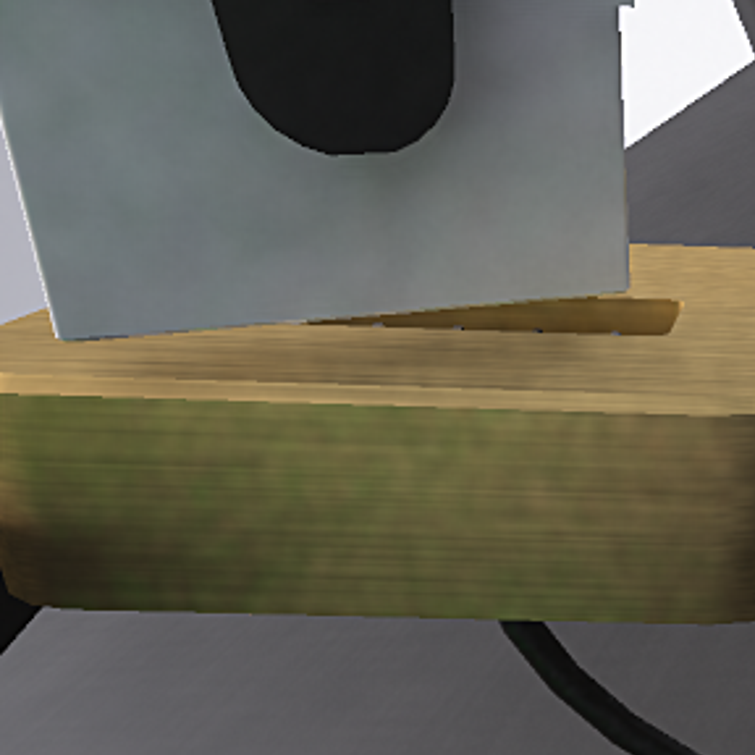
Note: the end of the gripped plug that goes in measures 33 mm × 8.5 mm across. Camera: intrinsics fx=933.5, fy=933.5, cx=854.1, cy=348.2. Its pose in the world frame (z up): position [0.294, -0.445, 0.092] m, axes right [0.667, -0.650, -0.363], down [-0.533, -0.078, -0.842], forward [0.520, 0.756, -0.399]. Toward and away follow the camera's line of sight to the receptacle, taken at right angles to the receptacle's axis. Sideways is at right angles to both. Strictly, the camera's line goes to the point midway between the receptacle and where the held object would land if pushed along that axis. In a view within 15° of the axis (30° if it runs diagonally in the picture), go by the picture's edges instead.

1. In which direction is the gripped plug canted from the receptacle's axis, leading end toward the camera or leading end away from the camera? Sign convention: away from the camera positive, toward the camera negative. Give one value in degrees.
0
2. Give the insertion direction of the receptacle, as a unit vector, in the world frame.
[-0.35, 0.21, -0.91]
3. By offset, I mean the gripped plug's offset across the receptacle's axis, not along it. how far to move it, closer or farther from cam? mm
farther, 4.7 mm
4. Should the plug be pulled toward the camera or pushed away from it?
pushed
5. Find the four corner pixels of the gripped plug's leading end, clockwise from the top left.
(88, 303), (606, 264), (633, 294), (53, 345)
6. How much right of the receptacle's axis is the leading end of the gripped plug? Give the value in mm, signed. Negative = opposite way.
-5.0
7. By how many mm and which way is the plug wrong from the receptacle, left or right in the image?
5.0 mm left
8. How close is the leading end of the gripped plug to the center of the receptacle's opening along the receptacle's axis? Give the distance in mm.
2.7 mm
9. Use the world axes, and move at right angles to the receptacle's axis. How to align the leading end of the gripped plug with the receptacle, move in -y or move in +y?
+y
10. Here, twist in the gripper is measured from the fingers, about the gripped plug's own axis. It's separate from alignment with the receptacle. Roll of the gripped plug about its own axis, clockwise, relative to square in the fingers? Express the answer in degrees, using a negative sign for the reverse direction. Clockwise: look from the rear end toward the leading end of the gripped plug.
1
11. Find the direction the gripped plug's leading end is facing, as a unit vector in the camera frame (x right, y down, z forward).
[-0.04, 0.94, 0.34]
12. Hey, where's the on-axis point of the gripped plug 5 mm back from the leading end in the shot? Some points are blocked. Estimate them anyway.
(366, 226)
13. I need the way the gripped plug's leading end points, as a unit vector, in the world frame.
[-0.36, 0.21, -0.91]
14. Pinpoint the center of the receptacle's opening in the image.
(454, 309)
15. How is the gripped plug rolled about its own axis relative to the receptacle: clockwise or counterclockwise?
Counterclockwise
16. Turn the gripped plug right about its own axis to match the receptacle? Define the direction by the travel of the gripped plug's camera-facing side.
No
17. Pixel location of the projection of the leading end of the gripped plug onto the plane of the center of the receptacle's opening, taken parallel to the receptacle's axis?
(381, 335)
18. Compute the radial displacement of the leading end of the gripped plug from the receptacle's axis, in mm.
6.8
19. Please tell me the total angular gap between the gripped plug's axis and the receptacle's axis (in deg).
0
